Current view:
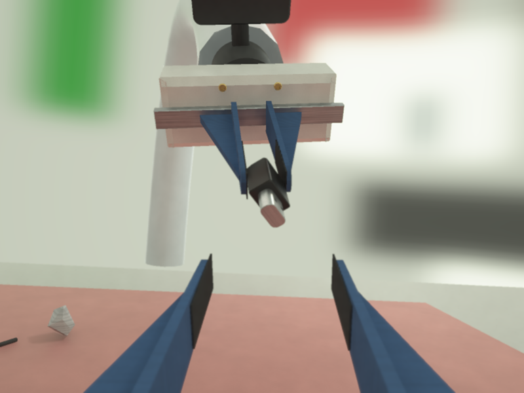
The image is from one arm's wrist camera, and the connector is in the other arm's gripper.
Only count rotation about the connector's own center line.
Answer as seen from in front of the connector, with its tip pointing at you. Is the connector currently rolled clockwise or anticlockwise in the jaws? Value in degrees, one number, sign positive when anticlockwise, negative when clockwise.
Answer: 32

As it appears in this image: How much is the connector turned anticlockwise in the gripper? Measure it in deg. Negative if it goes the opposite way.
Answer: 32

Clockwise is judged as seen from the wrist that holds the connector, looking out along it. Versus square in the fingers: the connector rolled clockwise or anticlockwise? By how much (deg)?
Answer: clockwise, 32°
